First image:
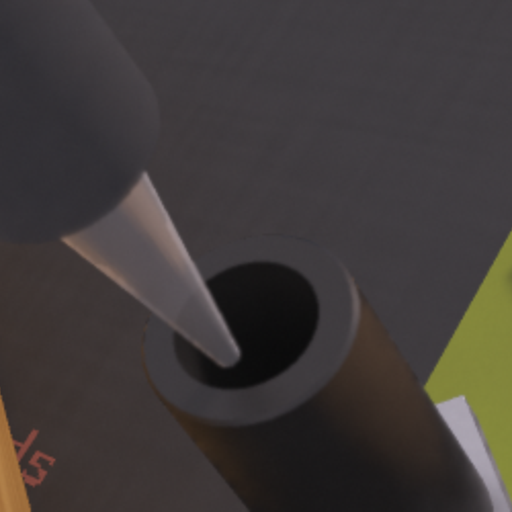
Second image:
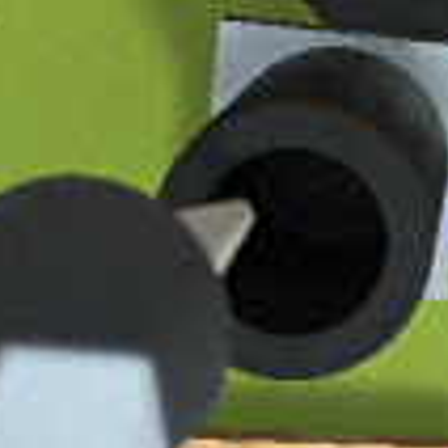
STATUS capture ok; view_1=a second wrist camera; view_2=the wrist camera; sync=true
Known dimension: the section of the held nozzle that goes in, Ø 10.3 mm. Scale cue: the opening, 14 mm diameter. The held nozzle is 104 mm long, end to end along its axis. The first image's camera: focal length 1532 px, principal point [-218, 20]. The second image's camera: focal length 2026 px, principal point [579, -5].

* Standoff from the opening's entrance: 1 mm

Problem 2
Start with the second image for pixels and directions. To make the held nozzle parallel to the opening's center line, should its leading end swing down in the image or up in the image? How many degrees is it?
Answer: 1° up
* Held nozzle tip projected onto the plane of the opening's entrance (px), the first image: [233, 363]
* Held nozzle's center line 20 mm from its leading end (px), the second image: [156, 273]
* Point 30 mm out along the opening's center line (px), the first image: [93, 114]
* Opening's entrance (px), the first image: [244, 323]
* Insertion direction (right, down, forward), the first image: [0.56, 0.67, 0.49]

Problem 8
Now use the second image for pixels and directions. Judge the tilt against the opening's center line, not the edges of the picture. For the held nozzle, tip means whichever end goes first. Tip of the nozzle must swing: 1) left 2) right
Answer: 1

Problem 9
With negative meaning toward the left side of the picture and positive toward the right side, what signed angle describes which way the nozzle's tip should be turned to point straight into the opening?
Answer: -7°
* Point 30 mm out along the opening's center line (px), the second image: [235, 348]
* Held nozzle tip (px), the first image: [228, 356]
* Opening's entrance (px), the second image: [291, 242]
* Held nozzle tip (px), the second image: [239, 214]

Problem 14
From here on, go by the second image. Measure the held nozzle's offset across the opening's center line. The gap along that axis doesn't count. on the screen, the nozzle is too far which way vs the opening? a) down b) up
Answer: b
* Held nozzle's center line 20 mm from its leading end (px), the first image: [134, 243]
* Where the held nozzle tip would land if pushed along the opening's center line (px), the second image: [241, 211]

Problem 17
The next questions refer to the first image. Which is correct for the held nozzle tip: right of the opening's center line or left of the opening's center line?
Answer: Left

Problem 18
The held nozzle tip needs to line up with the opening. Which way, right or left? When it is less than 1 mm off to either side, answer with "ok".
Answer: Right
